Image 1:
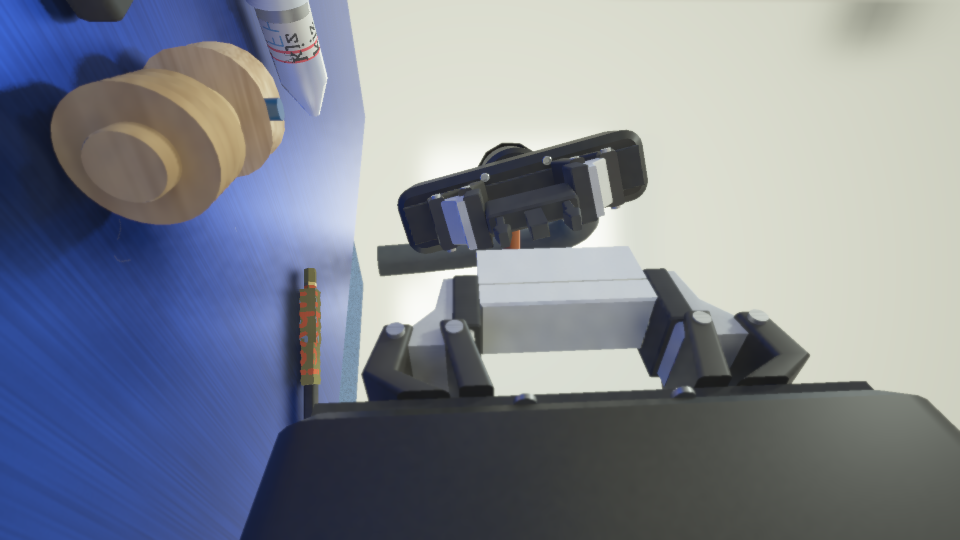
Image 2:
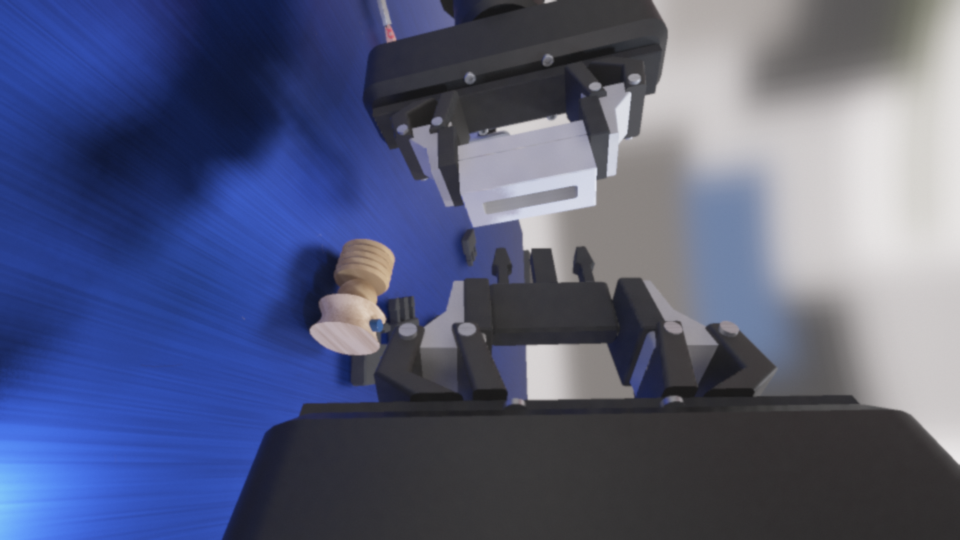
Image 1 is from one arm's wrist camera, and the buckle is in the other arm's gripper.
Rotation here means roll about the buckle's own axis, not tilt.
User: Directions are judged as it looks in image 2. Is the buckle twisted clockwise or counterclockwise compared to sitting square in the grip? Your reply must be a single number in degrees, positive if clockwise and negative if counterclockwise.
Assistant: -2

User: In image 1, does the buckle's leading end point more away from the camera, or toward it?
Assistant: toward
